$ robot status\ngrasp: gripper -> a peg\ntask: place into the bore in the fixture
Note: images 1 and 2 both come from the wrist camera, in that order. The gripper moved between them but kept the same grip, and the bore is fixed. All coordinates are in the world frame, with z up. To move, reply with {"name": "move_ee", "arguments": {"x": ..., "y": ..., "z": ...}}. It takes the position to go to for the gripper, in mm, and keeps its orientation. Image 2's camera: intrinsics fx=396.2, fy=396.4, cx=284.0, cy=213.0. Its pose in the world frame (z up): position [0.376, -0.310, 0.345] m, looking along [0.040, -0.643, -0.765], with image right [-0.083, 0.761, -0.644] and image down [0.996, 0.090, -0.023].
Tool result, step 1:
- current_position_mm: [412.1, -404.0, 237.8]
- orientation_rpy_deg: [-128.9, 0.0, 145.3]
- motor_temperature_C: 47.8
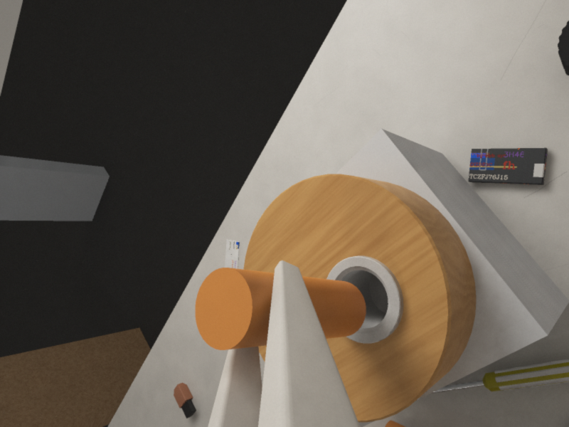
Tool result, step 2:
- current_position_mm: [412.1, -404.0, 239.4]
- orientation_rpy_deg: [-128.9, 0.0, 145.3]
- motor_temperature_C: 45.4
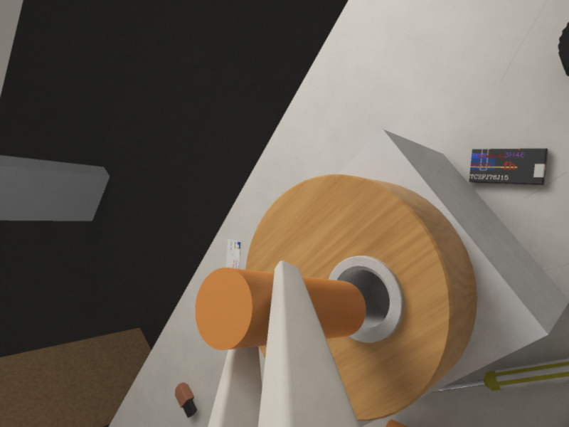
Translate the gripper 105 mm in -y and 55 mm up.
{"name": "move_ee", "arguments": {"x": 412.1, "y": -509.0, "z": 294.4}}
